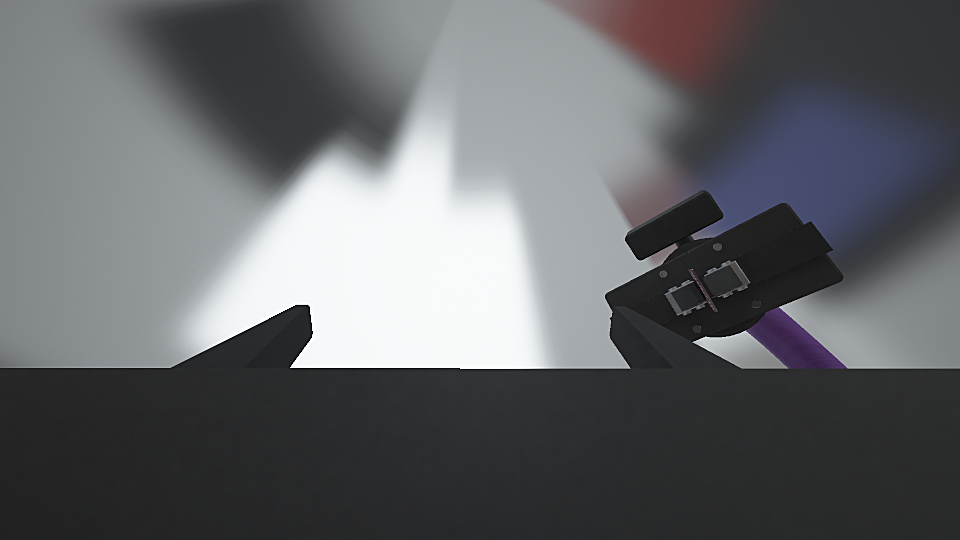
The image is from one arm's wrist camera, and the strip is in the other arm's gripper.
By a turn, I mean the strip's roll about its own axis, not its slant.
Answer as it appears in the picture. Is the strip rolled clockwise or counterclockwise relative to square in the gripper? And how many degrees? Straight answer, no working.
clockwise, 2°

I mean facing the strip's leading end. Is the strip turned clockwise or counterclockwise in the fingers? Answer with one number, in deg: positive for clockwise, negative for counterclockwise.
2
